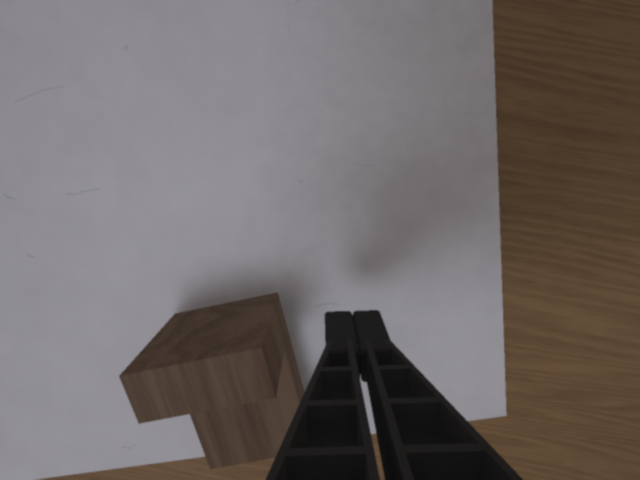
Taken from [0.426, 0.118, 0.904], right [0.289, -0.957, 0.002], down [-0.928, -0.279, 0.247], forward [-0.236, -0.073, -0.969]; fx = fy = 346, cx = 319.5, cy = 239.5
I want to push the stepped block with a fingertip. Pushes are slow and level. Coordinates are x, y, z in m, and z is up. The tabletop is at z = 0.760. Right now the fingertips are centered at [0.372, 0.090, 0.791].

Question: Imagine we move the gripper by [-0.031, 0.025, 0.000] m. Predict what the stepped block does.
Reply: It slides along with almost no turn.

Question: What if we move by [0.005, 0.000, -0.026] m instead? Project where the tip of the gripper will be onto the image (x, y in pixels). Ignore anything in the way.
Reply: [350, 285]

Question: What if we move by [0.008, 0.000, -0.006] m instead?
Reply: [357, 297]
